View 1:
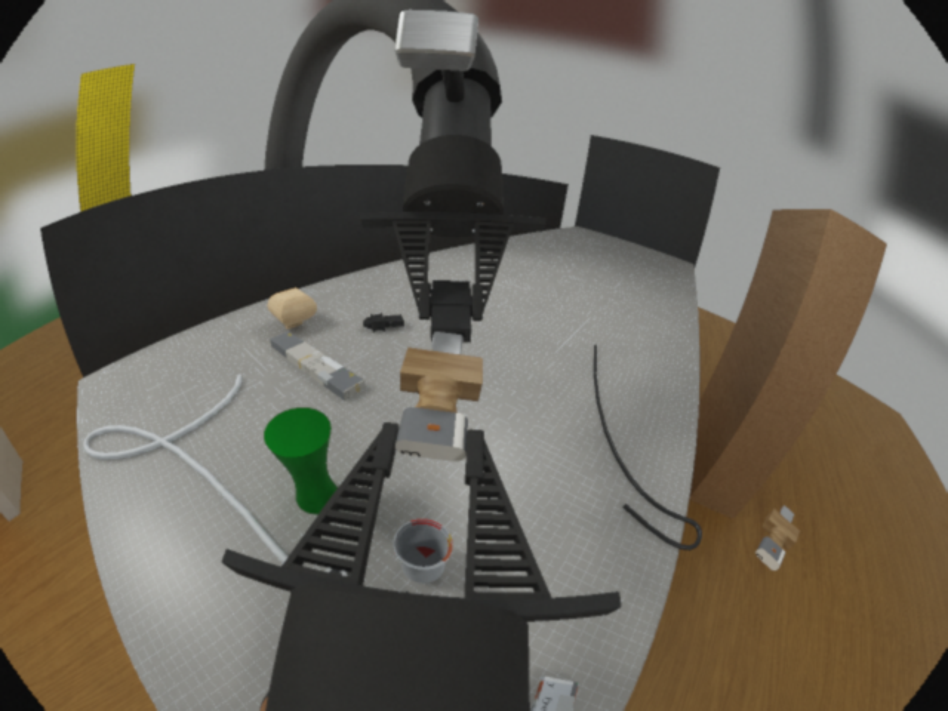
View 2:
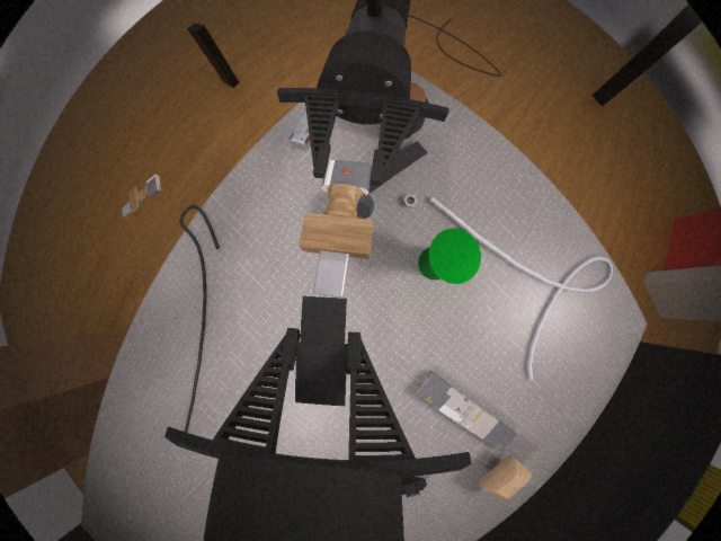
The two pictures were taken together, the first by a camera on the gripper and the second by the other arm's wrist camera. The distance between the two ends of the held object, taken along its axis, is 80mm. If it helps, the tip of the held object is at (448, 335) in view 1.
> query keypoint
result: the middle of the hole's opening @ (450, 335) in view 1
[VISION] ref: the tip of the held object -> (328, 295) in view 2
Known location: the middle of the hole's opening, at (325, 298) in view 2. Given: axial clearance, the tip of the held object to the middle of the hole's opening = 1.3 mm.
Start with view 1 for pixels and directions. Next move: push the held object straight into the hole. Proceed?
Not yet. Tilt the held object's tail end 5° right, pivoting on its leading end. Turn it 5° counterclockwise, as seen from its tail end. Shift the held object 1.4 mm right and 0.8 mm away from the camera. Then guide it straight in.
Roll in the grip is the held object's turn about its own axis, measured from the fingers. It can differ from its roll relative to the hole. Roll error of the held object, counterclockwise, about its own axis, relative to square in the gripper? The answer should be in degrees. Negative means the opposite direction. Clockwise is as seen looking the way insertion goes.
-5
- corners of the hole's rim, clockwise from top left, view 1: (435, 332), (466, 332), (465, 338), (435, 338)
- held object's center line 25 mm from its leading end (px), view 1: (443, 363)
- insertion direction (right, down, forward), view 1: [-0.06, -0.63, 0.77]
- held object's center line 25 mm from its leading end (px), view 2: (334, 250)
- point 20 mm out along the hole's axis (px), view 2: (327, 261)
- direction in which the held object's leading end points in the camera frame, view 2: [-0.13, 0.98, -0.17]
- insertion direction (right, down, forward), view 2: [-0.04, 0.98, -0.19]
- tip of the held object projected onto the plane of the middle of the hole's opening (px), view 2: (327, 298)
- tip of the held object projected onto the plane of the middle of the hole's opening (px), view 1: (448, 334)
